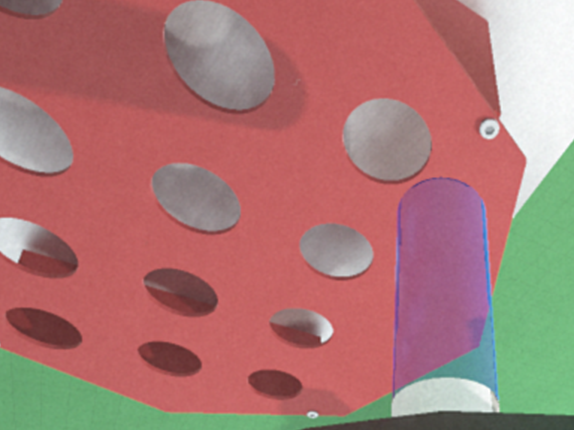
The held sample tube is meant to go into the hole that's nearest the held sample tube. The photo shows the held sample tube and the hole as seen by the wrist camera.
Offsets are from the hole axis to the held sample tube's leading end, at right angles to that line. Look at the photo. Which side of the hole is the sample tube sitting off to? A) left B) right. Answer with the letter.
B
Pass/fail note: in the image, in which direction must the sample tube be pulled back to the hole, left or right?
Left
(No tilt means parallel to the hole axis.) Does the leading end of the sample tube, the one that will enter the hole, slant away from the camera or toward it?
toward
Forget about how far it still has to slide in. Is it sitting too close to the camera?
Yes
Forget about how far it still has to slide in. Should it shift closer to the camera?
No
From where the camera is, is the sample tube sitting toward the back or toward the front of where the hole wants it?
front
